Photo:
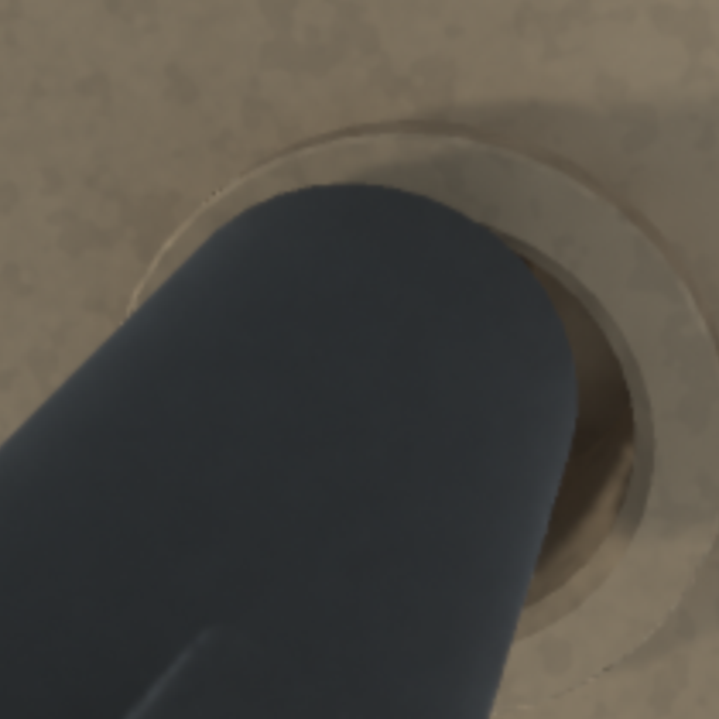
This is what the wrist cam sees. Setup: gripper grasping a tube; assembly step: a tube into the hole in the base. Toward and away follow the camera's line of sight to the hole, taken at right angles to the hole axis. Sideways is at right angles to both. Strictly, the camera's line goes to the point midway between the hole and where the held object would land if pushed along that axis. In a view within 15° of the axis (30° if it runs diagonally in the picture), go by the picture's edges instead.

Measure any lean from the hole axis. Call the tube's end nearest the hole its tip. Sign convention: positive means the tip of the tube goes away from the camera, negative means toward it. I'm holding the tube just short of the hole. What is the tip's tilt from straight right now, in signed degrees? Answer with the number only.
-4
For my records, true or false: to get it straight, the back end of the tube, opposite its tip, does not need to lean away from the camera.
True
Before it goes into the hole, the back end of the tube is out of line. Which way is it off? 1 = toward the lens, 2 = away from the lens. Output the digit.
2
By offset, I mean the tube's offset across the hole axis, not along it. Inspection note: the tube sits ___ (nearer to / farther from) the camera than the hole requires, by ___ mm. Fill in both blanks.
Nearer to, 3.1 mm
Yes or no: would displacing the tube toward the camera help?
No
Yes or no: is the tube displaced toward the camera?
Yes
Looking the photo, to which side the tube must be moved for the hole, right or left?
Right
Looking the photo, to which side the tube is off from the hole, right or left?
Left
